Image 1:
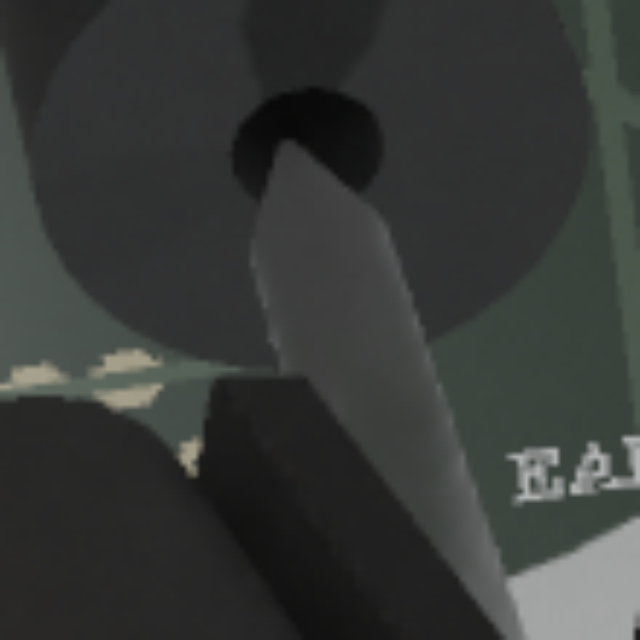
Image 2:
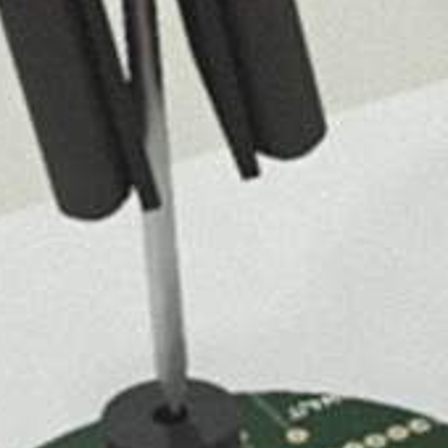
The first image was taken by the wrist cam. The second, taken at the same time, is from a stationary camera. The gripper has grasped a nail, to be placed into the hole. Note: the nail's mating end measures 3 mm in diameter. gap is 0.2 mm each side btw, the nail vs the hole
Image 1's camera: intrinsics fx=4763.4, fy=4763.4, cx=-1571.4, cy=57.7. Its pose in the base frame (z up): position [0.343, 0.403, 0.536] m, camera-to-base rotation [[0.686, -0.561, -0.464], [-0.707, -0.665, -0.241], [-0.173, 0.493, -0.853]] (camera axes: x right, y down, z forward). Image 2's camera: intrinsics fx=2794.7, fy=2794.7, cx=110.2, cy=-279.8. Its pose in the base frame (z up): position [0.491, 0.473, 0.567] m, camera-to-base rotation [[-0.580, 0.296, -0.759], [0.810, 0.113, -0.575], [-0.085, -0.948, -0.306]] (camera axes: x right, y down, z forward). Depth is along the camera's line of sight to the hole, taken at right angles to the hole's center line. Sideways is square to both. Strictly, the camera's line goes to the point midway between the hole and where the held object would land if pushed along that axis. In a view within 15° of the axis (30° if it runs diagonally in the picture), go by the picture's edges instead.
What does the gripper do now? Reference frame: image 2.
It's lined up and straight, so push it straight in.
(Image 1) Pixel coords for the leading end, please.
[287, 148]
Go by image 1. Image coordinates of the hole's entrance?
[307, 151]
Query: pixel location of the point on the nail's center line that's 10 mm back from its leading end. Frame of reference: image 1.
[361, 383]
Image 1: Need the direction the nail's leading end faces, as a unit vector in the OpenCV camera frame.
[0.17, -0.49, 0.85]
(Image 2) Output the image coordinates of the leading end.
[175, 412]
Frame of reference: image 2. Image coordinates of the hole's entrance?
[169, 414]
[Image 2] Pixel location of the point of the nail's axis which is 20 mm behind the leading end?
[157, 208]
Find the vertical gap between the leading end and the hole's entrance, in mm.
0.1
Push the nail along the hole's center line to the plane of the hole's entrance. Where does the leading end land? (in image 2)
[175, 414]
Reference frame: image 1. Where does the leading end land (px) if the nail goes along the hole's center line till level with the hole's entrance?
[286, 145]
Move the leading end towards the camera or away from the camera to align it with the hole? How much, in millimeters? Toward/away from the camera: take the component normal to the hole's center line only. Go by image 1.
0.3 mm away
